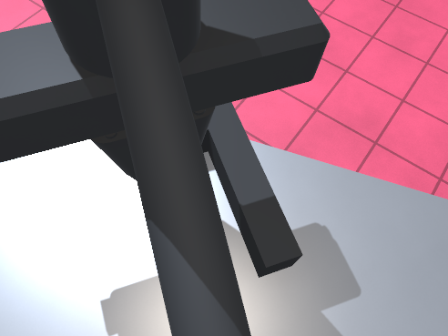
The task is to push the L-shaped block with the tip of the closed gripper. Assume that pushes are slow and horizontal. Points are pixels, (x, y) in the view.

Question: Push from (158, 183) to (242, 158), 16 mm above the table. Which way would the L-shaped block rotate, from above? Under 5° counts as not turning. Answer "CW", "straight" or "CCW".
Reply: straight
